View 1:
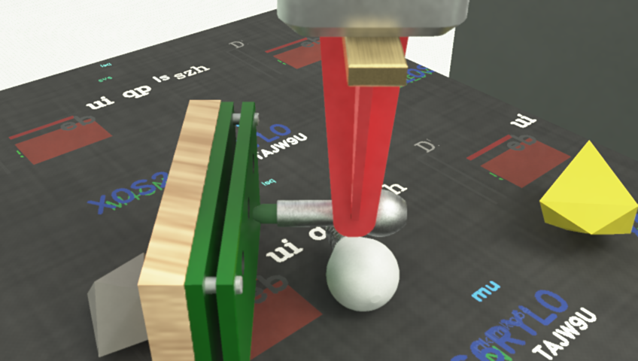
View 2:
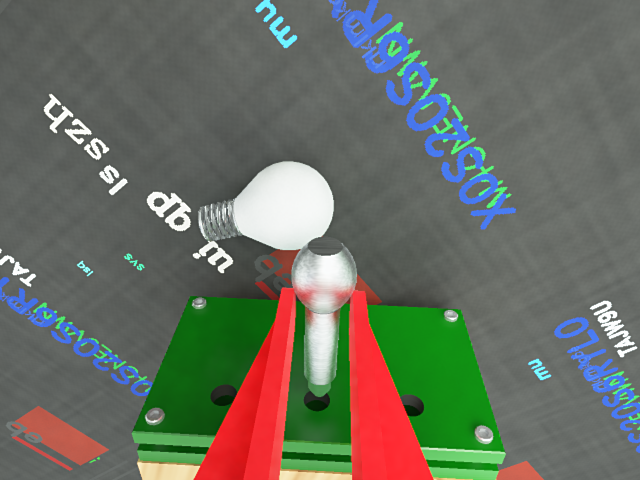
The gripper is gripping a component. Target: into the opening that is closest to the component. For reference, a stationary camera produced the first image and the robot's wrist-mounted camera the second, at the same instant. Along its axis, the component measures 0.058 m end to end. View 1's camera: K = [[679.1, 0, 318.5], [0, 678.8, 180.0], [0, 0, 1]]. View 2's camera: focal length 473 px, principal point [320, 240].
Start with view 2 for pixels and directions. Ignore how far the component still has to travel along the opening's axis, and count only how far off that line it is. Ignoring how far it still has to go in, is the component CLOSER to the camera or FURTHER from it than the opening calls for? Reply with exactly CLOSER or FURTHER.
FURTHER
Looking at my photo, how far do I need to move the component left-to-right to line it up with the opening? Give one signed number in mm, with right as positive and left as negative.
-0.7 mm
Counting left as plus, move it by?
0.7 mm
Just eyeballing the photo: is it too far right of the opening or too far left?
It's too far right.
